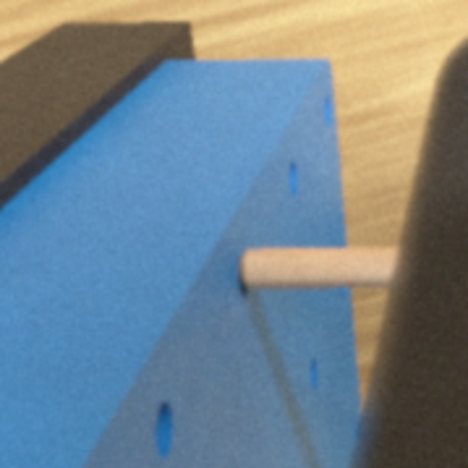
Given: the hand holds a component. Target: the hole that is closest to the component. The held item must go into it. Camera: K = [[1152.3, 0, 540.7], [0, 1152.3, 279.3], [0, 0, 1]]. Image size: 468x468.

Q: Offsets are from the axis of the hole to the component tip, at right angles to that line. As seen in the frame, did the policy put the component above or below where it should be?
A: Above
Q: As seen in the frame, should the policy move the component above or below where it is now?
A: Below
